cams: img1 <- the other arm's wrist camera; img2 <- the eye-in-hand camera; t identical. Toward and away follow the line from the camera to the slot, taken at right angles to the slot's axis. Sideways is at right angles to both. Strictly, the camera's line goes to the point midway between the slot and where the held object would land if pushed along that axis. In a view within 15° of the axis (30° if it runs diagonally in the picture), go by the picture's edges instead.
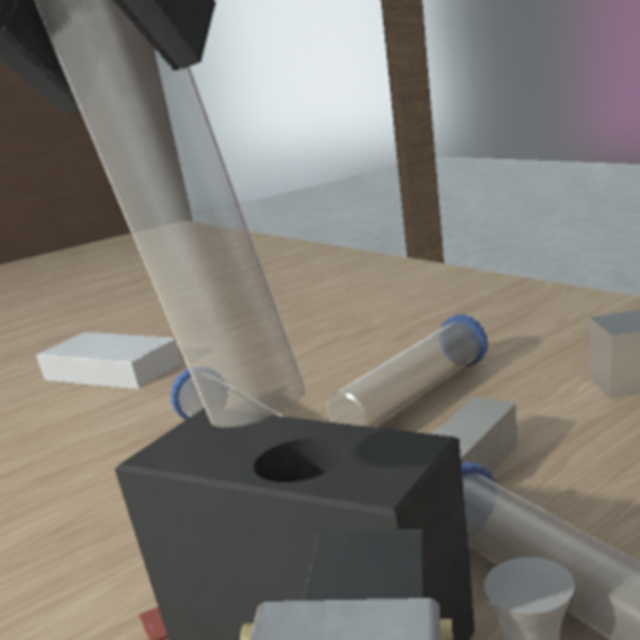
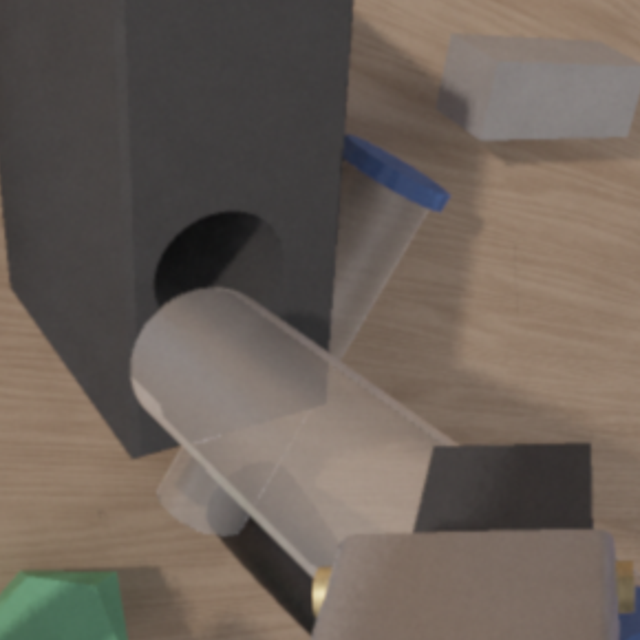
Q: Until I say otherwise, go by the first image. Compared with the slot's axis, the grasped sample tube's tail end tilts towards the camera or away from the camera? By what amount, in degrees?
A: Away, 6 degrees
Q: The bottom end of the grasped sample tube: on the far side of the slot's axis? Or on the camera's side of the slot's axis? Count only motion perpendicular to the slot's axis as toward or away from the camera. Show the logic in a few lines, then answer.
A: The first image: leading end at (259, 407), slot at (298, 459)
The second image: leading end at (204, 357), slot at (221, 273)
Let g be the gap along the axis, d the offset away from the first image's camera, and s the offset to the right in the first image
s ≈ -8.3 mm
In the first image it looks 16.9 mm out along the axis: 0.89 g + 0.46 d + 0.01 s = 16.9
In the second image it looks -13.2 mm across the axis (right is positive): 1.0 d + 0.03 s = -13.2
Solving: g = 25.8 mm, d = -13.0 mm
Final answer: Camera's side
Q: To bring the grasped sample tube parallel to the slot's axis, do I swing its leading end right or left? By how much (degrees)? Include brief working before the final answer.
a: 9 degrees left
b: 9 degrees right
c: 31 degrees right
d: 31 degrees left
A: Leading end at (259, 407)
50 mm back along its center line: (193, 237)
If it were straight, that would be at (223, 233)
The difference has a component of 30.6 px left
At about 3.9 px/mm, that's 30.6 / 3.9 = 7.8 mm
Its tail end leans asin(7.8 / 50) = 9° that way, so its leading end points right
Final answer: a
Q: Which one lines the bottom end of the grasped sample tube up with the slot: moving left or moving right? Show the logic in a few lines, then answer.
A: Leading end at (259, 407), slot at (298, 459)
Gap along the axis ≈ 25.8 mm
Pushed straight in, it lands at (275, 484)
Its miss has a component of 27.1 px left
Scale that way ≈ 3.25 px/mm
Offset = 27.1 / 3.25 = 8.3 mm
Final answer: Right
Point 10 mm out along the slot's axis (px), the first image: (293, 431)
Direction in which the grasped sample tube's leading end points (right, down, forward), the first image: [0.27, 0.88, 0.38]
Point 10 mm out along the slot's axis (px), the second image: (242, 295)
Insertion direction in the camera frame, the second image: [-0.63, -0.50, 0.59]
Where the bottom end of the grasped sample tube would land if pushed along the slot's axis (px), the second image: (149, 293)
